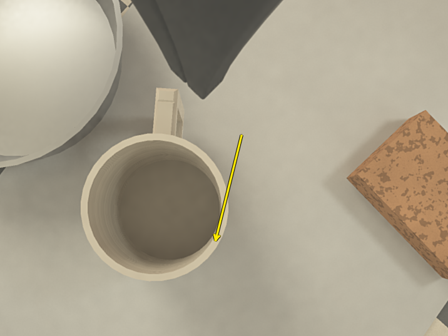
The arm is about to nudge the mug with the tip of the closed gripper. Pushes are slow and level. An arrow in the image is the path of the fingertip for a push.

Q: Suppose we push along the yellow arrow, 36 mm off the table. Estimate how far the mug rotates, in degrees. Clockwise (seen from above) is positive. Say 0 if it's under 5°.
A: 36

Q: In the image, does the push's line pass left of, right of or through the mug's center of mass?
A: Right of it

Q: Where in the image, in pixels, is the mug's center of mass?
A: [165, 198]

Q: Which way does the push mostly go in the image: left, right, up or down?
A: down
